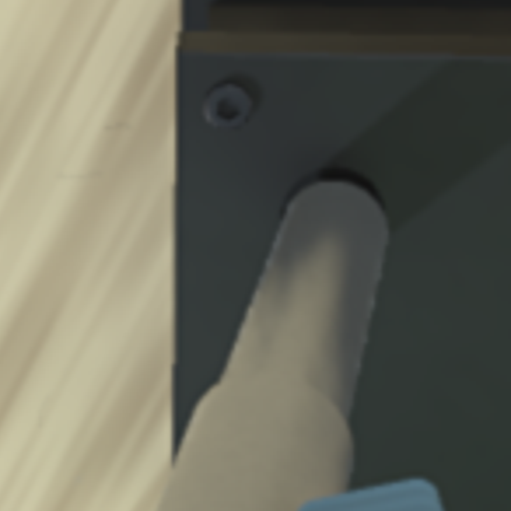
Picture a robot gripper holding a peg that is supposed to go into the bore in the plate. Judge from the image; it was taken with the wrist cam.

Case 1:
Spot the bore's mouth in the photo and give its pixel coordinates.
(333, 215)
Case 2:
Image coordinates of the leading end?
(335, 228)
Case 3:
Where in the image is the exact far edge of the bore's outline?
(344, 261)
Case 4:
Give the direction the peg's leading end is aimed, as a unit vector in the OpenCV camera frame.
[0.23, -0.30, 0.93]
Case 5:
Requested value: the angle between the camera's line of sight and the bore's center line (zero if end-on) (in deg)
24°
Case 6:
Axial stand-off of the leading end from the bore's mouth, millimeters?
3.4 mm
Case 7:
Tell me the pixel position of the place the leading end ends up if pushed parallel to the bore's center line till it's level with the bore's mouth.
(332, 215)
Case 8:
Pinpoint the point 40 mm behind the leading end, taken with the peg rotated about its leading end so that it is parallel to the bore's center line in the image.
(388, 450)
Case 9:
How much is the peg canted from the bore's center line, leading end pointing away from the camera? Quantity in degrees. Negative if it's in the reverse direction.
0
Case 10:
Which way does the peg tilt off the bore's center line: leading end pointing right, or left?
right
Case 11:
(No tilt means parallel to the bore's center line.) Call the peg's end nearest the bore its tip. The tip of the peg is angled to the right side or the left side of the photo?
It is angled to the right side.
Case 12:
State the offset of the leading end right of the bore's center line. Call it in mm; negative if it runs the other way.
0.0
